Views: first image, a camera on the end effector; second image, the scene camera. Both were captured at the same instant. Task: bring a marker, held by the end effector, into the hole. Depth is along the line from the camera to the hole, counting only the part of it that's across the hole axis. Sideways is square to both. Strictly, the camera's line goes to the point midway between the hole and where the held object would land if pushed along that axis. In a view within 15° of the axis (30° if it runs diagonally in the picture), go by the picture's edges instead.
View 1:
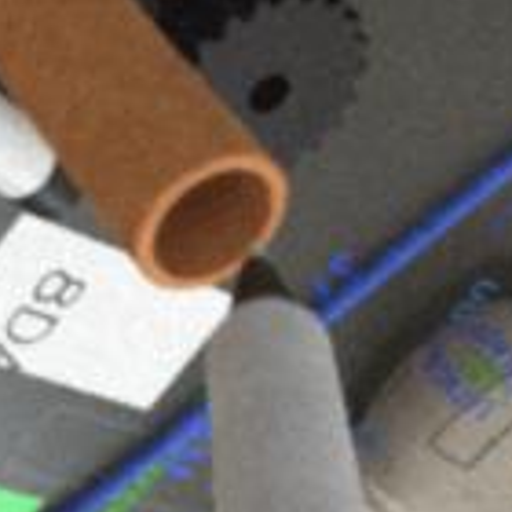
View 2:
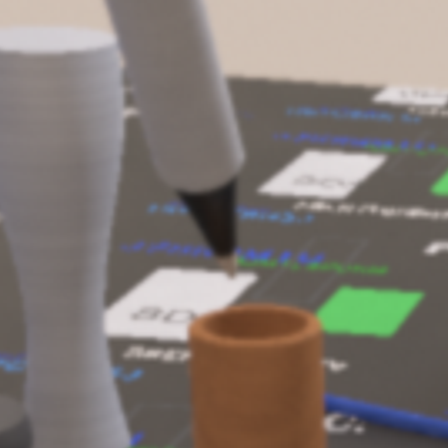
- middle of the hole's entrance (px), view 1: (213, 225)
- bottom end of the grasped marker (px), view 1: (253, 246)
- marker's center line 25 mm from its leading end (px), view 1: (267, 346)
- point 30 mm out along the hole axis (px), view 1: (353, 400)
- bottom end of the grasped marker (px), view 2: (232, 277)
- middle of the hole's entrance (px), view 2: (255, 323)
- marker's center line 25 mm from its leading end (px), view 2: (202, 169)
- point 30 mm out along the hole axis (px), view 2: (247, 137)
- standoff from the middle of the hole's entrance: 8 mm
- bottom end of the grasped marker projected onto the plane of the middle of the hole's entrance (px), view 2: (234, 326)
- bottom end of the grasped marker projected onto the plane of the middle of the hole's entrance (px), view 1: (218, 203)
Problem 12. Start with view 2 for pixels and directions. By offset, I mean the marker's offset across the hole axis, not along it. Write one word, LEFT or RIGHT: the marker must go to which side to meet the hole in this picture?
RIGHT
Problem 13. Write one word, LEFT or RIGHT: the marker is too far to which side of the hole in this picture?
LEFT
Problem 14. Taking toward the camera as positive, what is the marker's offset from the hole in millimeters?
1 mm
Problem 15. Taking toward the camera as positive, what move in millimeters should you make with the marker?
-1 mm
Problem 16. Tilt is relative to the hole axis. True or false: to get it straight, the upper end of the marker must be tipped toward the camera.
False
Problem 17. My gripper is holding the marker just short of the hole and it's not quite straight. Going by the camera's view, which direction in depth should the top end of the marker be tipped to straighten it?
Away from the camera
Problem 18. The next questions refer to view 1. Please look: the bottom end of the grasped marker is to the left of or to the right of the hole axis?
right
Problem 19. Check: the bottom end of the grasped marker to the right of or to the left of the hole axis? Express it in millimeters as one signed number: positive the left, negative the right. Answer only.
-2
